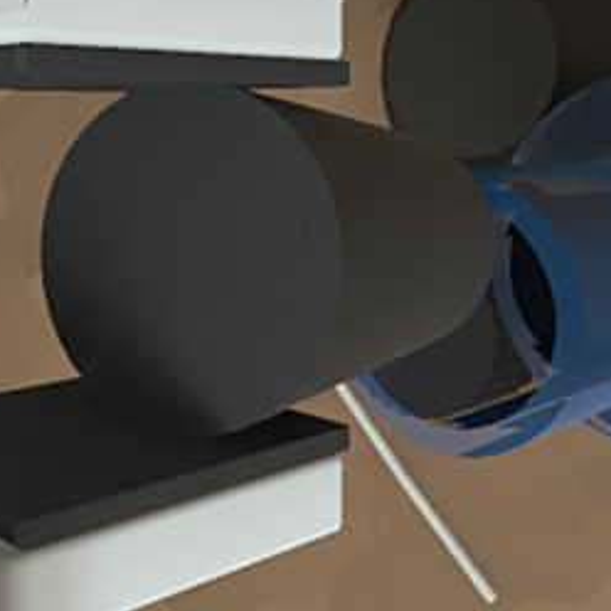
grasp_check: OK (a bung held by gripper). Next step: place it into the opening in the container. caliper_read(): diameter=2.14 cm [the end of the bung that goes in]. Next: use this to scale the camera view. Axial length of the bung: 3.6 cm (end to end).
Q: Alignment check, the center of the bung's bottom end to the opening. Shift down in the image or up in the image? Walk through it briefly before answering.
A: Leading end at [387, 239], opening at [444, 310]
Gap along the axis ≈ 5.1 mm
Pushed straight in, it lands at [417, 236]
Its miss has a component of 77.5 px up in the image
Scale that way ≈ 10.7 px/mm
Offset = 77.5 / 10.7 = 7.2 mm
=> down

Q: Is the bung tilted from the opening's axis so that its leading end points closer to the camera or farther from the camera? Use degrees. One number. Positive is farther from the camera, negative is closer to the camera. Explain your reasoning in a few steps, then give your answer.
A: If it were straight, the bung would be seen about 33° from end-on
It's seen about 21° from end-on
Its rear end leans 33 - 21 = 12° closer to the camera, so its leading end points farther from the camera
=> 12

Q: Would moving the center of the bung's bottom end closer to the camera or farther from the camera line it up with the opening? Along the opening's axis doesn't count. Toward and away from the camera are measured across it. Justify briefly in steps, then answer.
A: Leading end at [387, 239], opening at [444, 310]
Gap along the axis ≈ 5.1 mm
Pushed straight in, it lands at [417, 236]
Its miss has a component of 12.6 px farther from the camera
Scale that way ≈ 9.19 px/mm
Offset = 12.6 / 9.19 = 1.4 mm
=> closer
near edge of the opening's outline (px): [553, 296]
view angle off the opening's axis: 31 degrees
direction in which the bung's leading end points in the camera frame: [0.53, 0.07, 0.84]
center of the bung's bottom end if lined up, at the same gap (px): [415, 316]
